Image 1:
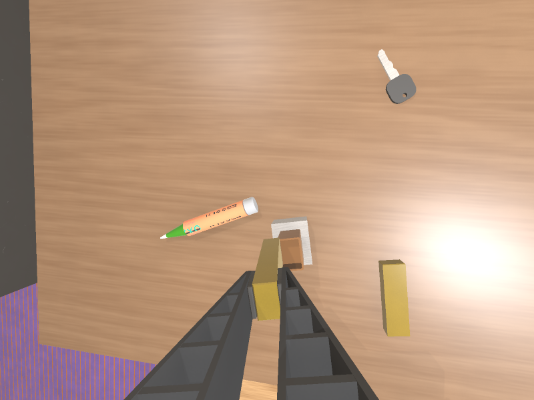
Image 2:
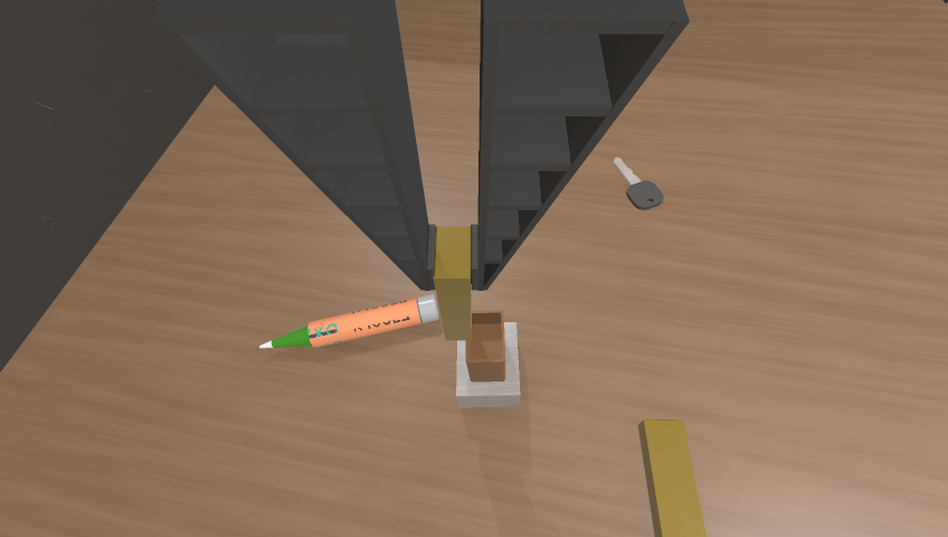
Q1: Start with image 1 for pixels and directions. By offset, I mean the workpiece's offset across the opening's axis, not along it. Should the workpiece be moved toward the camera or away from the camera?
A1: away from the camera
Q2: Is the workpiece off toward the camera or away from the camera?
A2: toward the camera
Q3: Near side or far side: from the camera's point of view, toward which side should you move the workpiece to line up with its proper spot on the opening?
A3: Far side
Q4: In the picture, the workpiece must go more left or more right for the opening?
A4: More right
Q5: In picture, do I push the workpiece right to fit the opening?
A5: Yes
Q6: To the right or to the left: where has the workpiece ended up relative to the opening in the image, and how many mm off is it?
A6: To the left, 14 mm
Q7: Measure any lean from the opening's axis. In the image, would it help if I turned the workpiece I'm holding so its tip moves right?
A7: Yes
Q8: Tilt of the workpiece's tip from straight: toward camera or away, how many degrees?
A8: Toward, 3.0°
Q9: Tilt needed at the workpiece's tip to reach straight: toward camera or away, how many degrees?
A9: Away, 3.0°
